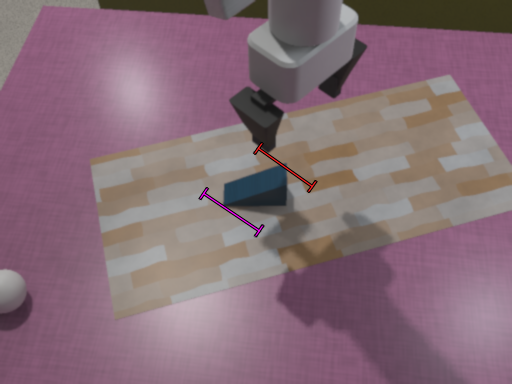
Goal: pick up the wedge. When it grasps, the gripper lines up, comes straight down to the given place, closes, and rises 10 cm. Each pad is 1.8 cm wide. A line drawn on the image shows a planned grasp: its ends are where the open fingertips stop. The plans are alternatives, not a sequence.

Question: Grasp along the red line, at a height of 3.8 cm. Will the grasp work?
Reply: No

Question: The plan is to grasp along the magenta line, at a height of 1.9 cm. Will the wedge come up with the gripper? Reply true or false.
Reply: false
